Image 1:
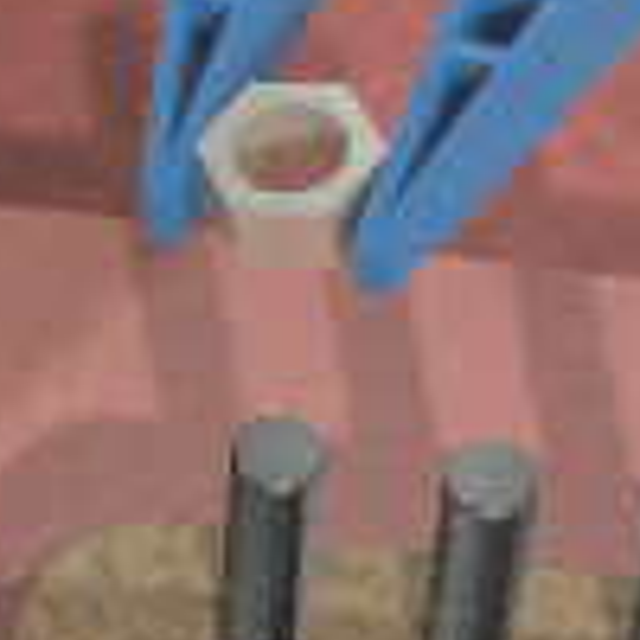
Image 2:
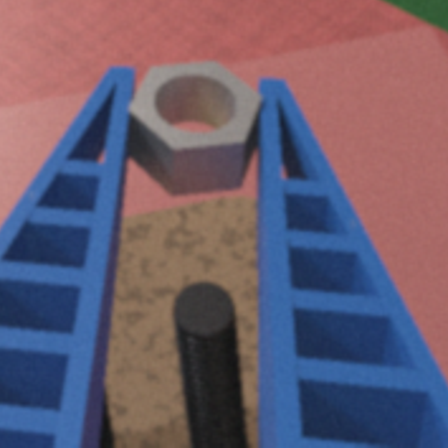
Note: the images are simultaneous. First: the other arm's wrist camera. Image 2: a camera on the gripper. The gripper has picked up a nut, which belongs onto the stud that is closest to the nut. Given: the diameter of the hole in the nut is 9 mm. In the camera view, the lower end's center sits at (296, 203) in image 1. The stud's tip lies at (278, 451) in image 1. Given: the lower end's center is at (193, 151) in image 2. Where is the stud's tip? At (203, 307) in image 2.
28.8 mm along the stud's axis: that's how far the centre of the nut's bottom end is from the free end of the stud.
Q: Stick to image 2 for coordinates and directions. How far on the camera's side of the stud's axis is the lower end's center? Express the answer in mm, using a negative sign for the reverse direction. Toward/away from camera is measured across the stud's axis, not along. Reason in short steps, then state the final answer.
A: Image 2: lower end at (193, 151), stud at (203, 307)
Image 1: lower end at (296, 203), stud at (278, 451)
Let g be the gap along the axis, d the offset away from image 2's camera, and s the offset to the right in image 2
s ≈ 0.8 mm
In image 2 it looks 15.4 mm out along the axis: 0.61 g + 0.8 d = 15.4
In image 1 it looks 19.0 mm out along the axis: 0.59 g - 0.8 d + 0.13 s = 19.0
Solving: g = 28.6 mm, d = -2.5 mm
=> 2.5

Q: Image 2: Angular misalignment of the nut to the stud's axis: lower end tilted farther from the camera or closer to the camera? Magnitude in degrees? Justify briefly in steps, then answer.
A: If it were straight, the nut would be seen about 44° from end-on
It's seen about 47° from end-on
Its upper end leans 47 - 44 = 3° farther from the camera, so its lower end points closer to the camera
=> 3° closer

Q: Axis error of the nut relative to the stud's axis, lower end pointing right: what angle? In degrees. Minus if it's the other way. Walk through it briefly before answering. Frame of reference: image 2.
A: Lower end at (193, 151)
10 mm back along its center line: (196, 78)
If it were straight, that would be at (185, 81)
The difference has a component of 11.4 px right
At about 9.4 px/mm, that's 11.4 / 9.4 = 1.2 mm
Its upper end leans asin(1.2 / 10) = 7° that way, so its lower end points left
=> -7
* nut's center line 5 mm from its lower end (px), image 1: (291, 162)
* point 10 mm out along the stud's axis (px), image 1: (285, 378)
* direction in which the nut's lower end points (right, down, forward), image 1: [0.09, 0.63, 0.77]
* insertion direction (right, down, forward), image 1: [-0.04, 0.63, 0.77]
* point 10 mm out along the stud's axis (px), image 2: (197, 250)
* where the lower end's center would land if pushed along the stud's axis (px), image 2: (212, 325)
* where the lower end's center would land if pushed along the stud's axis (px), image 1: (276, 424)
